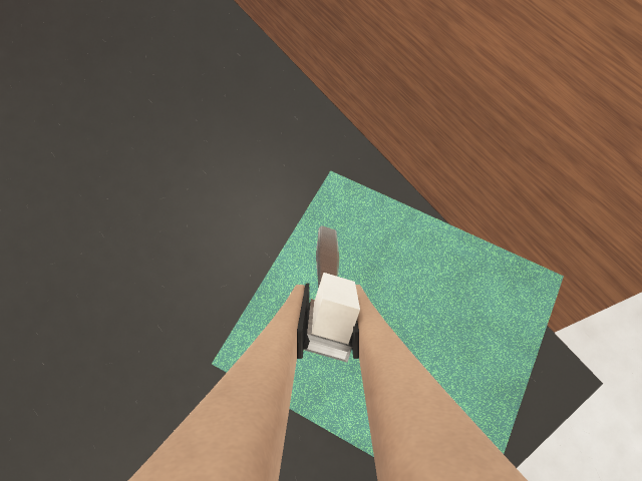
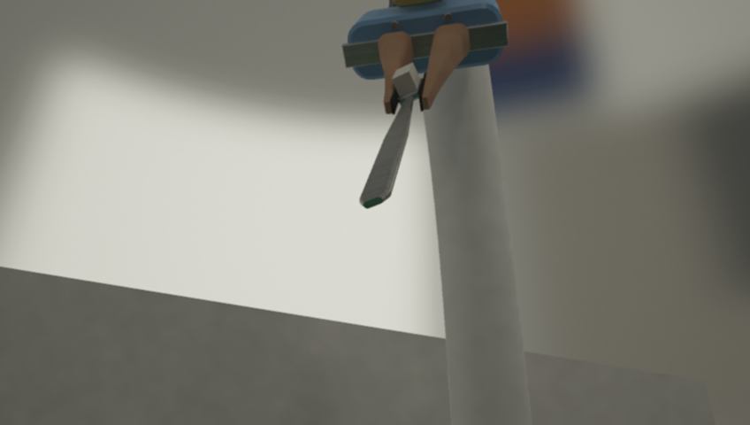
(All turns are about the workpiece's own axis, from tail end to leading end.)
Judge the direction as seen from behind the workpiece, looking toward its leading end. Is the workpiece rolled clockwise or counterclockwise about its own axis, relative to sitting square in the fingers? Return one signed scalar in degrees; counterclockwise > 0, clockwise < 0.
-17
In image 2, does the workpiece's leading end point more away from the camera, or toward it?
toward
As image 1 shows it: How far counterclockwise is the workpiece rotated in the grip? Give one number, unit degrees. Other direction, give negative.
-17
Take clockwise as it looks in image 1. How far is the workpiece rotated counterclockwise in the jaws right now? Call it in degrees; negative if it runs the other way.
-17
